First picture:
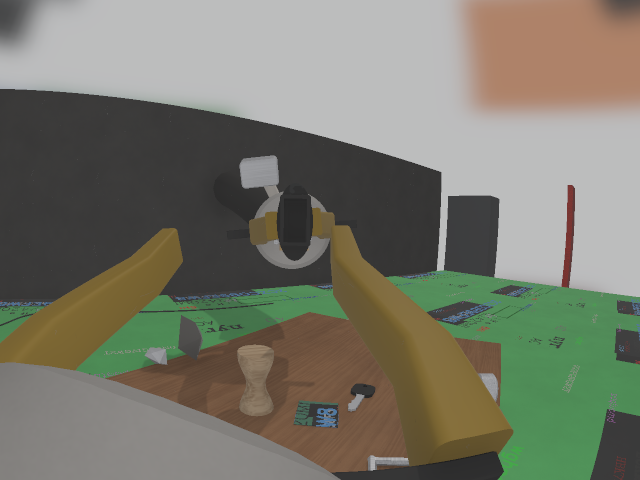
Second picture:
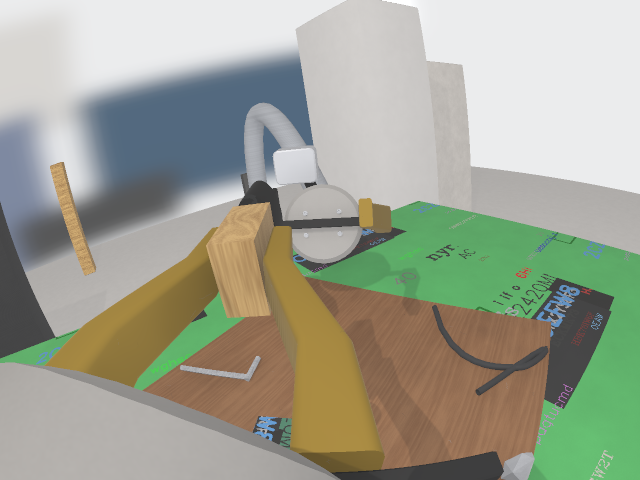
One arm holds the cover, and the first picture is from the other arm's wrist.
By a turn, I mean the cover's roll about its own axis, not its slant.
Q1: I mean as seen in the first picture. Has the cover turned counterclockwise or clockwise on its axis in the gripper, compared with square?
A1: clockwise
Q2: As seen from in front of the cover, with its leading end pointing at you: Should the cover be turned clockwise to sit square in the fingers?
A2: no
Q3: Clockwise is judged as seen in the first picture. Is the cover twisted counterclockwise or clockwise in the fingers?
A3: clockwise
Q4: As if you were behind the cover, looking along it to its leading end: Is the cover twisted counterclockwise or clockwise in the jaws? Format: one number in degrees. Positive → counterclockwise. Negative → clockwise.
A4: +6
